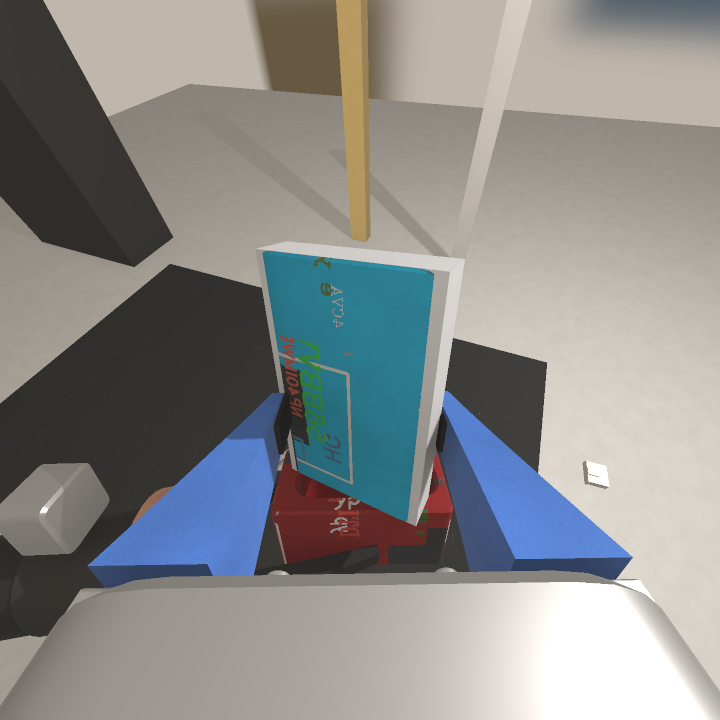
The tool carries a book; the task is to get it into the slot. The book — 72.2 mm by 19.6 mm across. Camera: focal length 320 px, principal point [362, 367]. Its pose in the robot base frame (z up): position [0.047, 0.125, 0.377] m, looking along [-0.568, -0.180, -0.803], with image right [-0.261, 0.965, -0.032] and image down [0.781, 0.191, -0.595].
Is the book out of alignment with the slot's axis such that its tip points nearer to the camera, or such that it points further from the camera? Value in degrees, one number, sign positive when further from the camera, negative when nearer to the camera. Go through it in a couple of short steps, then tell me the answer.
If it were straight, the book would be seen about 40° from end-on
It's seen about 40° from end-on
Its rear end leans 40 - 40 = 0°
Final answer: 0
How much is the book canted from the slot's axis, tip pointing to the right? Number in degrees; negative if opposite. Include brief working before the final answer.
Tip at [356, 481]
50 mm back along its center line: [354, 405]
If it were straight, that would be at [354, 405]
The difference has a component of 0.0 px to the right
At about 2.26 px/mm, that's 0.0 / 2.26 = 0.0 mm
Its rear end leans asin(0.0 / 50) = 0° that way
Final answer: 0
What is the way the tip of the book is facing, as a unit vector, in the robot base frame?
[0.38, 0.08, -0.92]
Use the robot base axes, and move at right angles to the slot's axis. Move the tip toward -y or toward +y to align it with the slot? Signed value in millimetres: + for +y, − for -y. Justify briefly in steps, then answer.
Move to the right ≈ 5.6 mm, along [-0.27, 0.96, -0.03]
Move further from the camera ≈ 5.7 mm, along [-0.89, -0.26, -0.38]
y: 5.6 × 0.96 + 5.7 × -0.26 = 3.9 mm
Final answer: 3.9
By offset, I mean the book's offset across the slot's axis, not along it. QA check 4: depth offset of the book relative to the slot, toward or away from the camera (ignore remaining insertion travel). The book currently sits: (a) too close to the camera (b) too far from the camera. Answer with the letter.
a
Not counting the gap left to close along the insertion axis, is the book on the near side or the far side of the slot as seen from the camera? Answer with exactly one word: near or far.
near
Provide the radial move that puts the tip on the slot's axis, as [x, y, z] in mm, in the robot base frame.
[-6.6, 3.9, -2.4]
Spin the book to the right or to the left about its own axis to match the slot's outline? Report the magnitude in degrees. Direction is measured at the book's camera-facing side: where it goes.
29° right
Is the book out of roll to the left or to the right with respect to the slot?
Left
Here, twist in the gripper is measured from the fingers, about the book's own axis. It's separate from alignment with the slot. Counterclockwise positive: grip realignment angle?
+29°
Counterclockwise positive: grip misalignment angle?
-29°
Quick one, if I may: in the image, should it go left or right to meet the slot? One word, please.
right
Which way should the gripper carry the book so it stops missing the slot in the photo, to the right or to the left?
It should carry it to the right.
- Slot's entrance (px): [366, 478]
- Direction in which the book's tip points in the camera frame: [0.01, 0.86, 0.51]
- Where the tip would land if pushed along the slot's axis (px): [356, 486]
